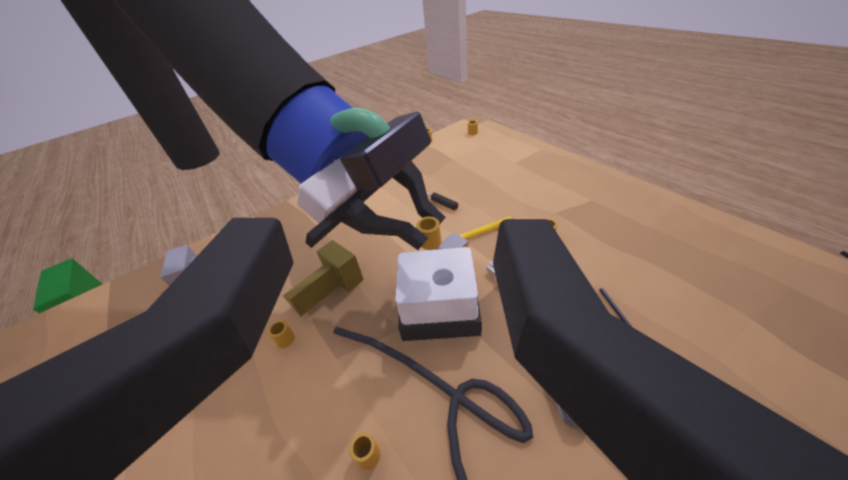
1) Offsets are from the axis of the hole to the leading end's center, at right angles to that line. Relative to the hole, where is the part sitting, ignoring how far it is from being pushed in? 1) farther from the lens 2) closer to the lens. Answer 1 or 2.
1
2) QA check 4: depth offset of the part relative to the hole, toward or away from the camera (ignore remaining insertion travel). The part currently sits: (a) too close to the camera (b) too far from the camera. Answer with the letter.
b
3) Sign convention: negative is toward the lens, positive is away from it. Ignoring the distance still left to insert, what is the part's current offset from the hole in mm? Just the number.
7
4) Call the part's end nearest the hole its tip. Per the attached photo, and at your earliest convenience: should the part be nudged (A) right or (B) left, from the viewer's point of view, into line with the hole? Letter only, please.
A
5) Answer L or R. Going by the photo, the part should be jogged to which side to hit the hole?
R
